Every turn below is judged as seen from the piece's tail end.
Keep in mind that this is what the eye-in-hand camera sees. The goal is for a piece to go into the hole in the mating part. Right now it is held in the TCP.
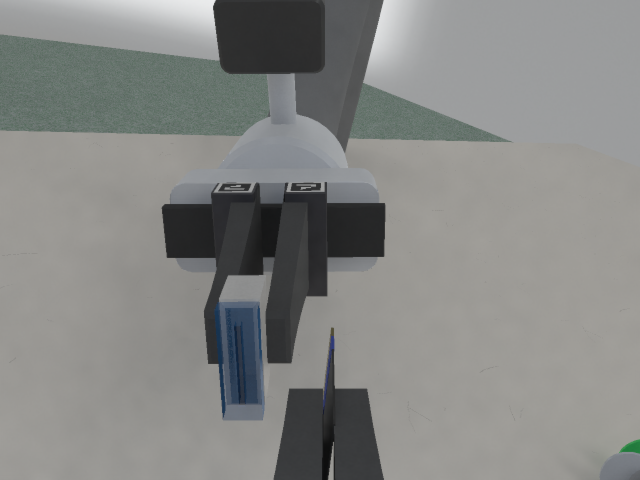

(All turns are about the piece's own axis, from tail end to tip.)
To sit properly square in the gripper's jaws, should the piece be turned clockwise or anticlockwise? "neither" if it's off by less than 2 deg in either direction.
Anticlockwise
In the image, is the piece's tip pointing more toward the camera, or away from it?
Away
